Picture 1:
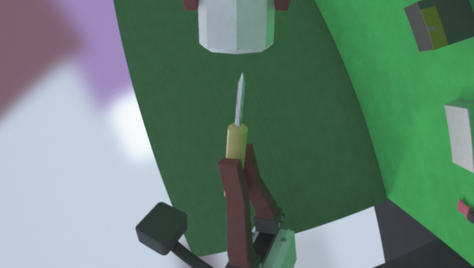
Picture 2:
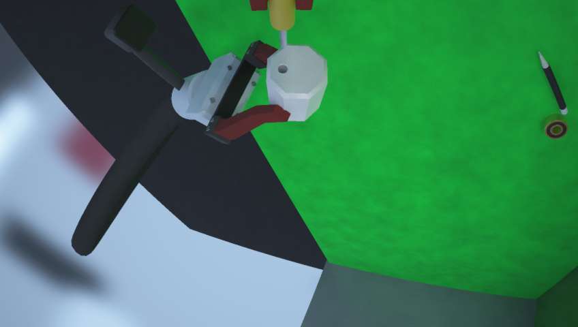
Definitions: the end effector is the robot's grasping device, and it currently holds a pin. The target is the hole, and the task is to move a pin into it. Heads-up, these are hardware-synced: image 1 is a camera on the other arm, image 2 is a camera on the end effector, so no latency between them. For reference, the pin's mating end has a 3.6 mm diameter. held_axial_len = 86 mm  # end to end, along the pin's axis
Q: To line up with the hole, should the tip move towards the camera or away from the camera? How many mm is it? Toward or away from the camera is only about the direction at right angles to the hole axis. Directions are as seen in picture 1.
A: 2.3 mm away
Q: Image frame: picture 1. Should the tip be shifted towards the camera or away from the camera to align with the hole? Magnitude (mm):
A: 2.3 mm away
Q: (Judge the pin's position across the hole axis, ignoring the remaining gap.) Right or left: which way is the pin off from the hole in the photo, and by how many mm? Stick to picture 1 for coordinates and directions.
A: Right, 6.5 mm
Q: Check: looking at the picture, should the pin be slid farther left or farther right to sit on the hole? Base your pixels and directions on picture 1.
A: Farther left
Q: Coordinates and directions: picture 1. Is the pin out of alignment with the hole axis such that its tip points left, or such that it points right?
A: right
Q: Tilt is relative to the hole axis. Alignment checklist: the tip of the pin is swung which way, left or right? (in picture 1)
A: right
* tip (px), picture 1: [242, 73]
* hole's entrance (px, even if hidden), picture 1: [229, 50]
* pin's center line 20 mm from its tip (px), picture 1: [239, 108]
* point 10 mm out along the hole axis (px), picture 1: [229, 69]
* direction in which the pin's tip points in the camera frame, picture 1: [0.07, -0.85, -0.53]
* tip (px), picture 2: [283, 49]
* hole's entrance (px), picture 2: [282, 68]
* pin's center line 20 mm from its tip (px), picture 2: [283, 32]
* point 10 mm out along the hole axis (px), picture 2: [282, 61]
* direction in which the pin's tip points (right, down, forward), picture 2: [0.00, 0.07, 1.00]
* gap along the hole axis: 11.4 mm
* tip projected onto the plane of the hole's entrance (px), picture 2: [283, 58]
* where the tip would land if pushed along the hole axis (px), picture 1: [242, 50]
